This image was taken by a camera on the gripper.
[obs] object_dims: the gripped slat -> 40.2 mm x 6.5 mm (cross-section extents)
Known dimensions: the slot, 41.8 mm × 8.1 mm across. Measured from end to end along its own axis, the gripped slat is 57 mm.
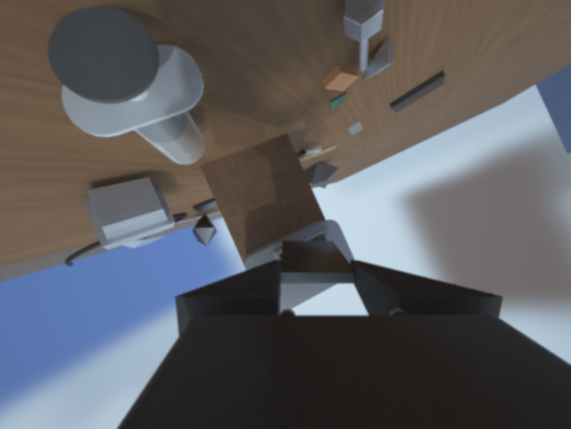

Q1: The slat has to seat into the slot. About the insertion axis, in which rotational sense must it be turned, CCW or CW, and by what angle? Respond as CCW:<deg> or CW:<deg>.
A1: CCW:23
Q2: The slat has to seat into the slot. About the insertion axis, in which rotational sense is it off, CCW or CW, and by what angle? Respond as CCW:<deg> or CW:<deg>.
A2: CW:23
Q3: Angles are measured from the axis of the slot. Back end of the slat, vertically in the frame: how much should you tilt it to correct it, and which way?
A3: 17°, up
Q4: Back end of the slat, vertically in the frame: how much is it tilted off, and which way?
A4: 17°, down
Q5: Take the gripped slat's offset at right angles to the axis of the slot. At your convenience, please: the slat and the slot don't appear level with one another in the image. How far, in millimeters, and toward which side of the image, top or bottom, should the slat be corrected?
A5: Toward the bottom, 2.9 mm
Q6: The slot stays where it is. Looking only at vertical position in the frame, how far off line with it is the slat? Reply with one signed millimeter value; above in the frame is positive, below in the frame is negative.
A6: +2.9 mm
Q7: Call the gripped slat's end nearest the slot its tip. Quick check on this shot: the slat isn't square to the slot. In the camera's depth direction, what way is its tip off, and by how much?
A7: Away from the camera, 6°
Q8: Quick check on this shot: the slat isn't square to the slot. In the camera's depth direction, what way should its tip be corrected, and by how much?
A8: Toward the camera, 6°
